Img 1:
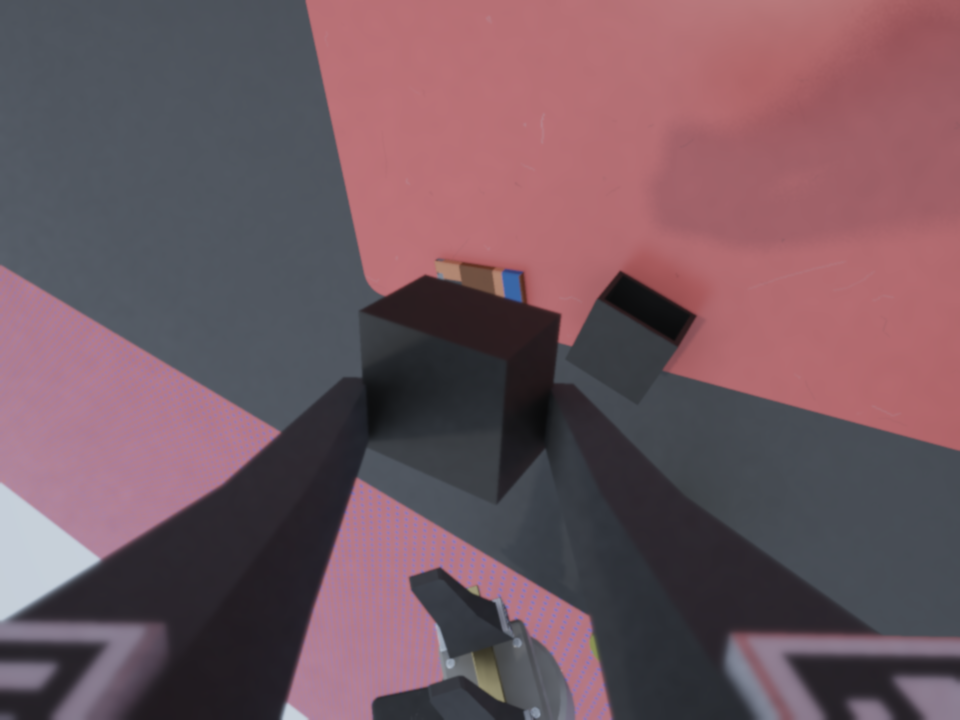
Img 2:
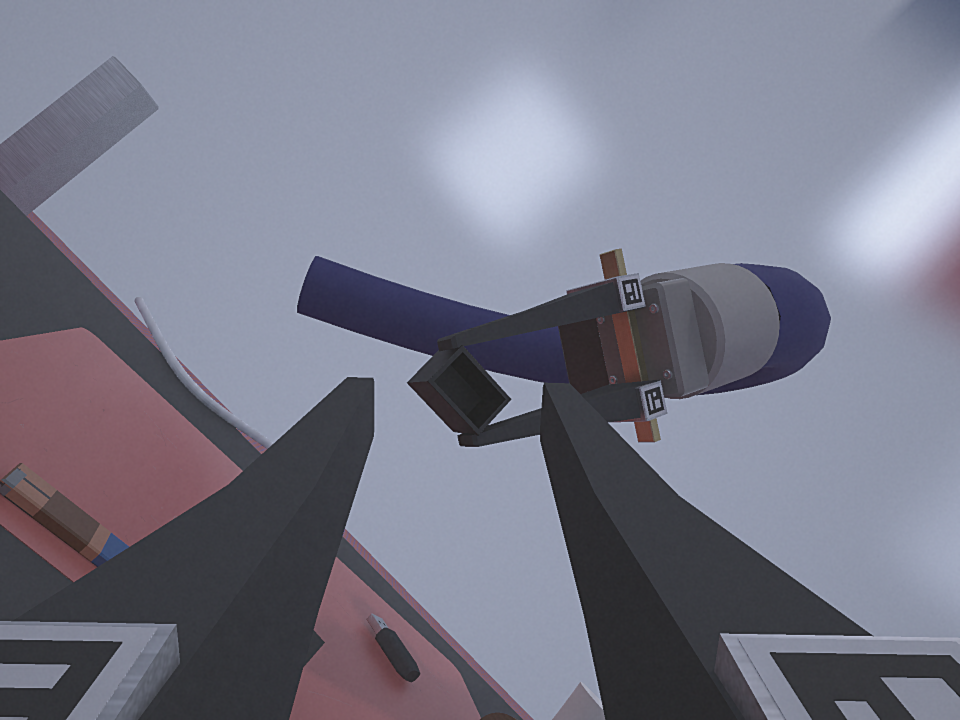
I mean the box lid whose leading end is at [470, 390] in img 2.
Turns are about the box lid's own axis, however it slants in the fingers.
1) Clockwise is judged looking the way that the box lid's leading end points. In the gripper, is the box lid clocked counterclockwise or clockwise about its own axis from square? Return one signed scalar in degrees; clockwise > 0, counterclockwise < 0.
32
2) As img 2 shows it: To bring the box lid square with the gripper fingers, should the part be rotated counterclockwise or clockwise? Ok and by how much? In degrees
32° clockwise
